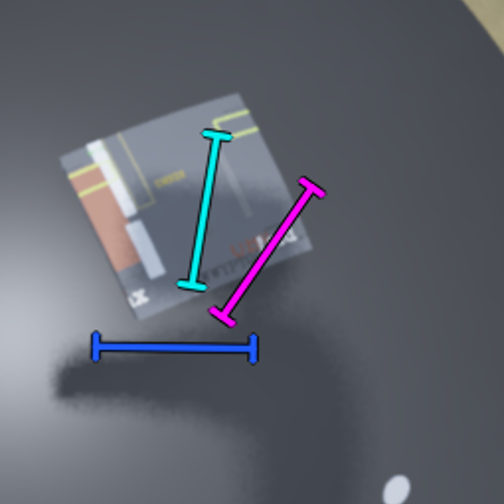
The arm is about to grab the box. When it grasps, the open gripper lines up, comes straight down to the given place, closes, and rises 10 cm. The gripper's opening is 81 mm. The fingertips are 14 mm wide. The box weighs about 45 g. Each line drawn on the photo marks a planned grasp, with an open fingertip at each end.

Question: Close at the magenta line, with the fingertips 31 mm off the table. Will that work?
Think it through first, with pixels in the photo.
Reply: Open fingertips: (222, 316) and (311, 187)
Way in: clear.
Between the pads: nothing. They close 9 mm short of it.
Answer: No.
